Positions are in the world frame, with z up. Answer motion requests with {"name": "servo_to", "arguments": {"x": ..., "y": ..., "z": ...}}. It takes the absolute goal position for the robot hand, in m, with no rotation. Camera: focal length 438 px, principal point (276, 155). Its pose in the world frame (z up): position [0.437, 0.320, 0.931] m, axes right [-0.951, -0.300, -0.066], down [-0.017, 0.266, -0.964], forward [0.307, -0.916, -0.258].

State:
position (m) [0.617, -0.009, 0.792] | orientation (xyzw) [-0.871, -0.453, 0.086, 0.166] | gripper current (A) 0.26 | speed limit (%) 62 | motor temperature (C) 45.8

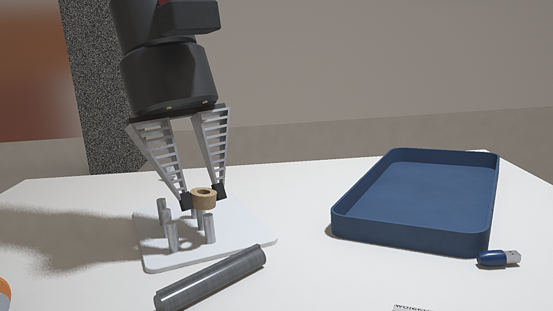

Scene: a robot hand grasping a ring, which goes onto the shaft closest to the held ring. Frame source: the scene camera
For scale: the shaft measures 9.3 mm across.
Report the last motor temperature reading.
45.8 C
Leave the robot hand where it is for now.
{"name": "servo_to", "arguments": {"x": 0.617, "y": -0.009, "z": 0.792}}
